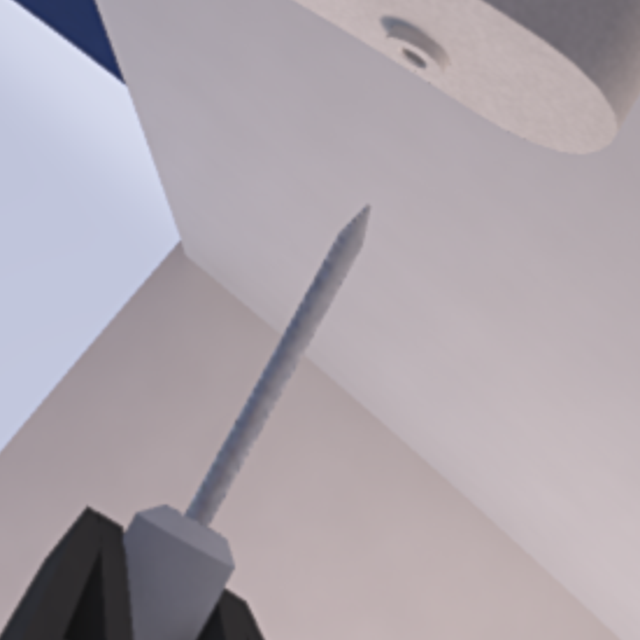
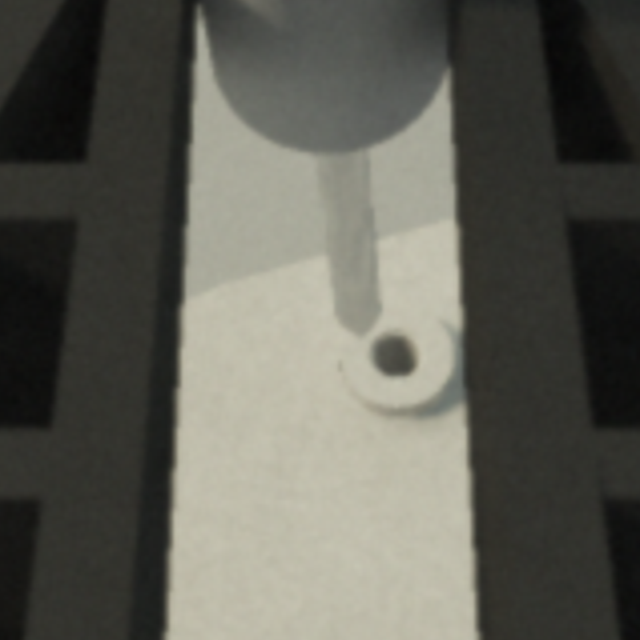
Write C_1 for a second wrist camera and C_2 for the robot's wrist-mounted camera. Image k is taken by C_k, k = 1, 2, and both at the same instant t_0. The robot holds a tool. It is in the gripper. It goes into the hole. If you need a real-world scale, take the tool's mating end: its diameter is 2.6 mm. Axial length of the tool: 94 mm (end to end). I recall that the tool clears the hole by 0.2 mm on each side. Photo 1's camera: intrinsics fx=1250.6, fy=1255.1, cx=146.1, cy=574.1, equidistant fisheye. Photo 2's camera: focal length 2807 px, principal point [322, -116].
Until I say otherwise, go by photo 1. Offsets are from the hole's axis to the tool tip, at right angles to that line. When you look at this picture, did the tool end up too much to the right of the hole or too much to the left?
right

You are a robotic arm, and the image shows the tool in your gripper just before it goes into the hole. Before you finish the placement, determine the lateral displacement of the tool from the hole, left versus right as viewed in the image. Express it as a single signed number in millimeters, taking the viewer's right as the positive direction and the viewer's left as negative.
+4.0 mm

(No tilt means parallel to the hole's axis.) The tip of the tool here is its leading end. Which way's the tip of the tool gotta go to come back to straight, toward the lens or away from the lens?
Toward

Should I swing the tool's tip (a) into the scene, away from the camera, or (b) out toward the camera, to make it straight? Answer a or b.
b

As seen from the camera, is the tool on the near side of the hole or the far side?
near

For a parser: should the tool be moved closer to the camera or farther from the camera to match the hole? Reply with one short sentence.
It should be moved farther from the camera.

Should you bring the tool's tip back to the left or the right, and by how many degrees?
The right, 2.9°

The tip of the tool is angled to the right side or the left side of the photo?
It is angled to the left side.

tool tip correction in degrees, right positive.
2.9
